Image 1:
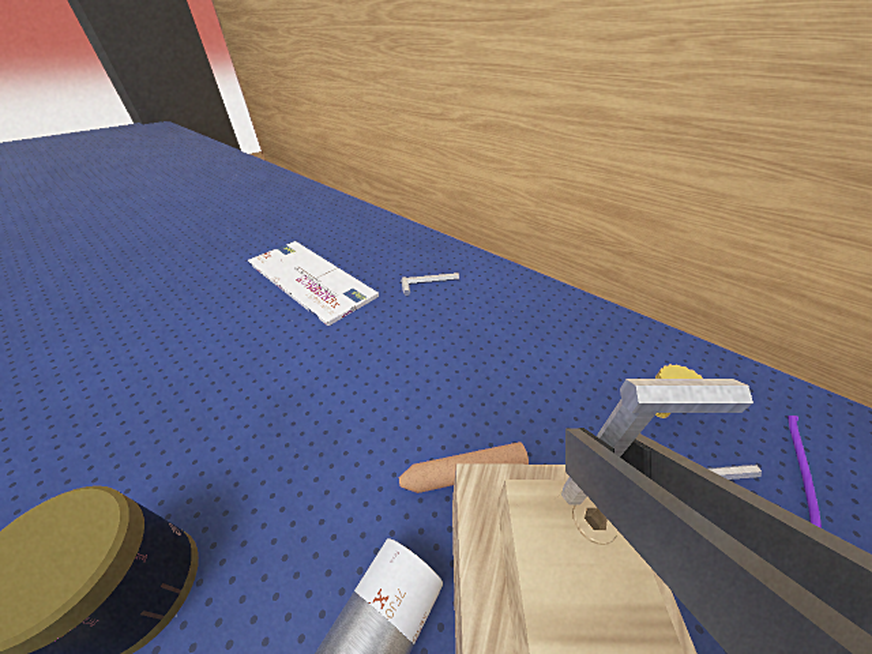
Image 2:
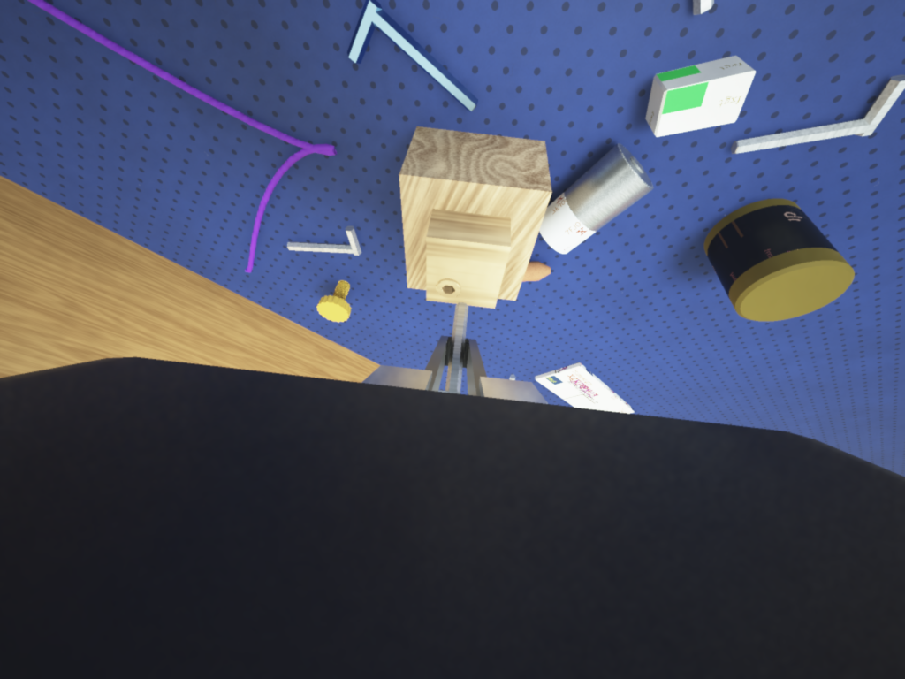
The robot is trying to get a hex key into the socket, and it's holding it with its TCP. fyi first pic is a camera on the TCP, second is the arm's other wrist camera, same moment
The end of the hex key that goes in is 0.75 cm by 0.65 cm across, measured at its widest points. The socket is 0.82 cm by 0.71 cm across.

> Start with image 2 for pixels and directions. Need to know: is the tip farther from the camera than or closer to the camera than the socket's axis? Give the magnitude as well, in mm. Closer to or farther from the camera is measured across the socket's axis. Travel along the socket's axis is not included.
Farther, 5.0 mm
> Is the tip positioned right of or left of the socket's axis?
Right
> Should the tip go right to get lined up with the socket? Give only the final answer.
No
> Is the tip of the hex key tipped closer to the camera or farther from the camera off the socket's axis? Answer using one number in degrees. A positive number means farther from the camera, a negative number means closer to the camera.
0
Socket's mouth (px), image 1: (596, 518)
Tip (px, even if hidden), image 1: (571, 495)
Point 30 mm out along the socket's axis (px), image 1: (630, 482)
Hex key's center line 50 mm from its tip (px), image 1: (628, 417)
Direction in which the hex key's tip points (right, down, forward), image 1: [0.00, 0.73, 0.68]
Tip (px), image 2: (462, 305)
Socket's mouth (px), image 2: (448, 289)
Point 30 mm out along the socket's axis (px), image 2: (442, 330)
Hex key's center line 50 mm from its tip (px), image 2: (453, 381)
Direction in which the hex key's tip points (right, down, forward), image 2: [0.10, -0.81, 0.58]
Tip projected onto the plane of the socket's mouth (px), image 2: (462, 297)
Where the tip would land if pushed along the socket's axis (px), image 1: (566, 502)
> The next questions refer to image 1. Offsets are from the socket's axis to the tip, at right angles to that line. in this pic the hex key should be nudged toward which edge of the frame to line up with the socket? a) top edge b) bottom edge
b
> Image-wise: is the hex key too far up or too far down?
Too far up
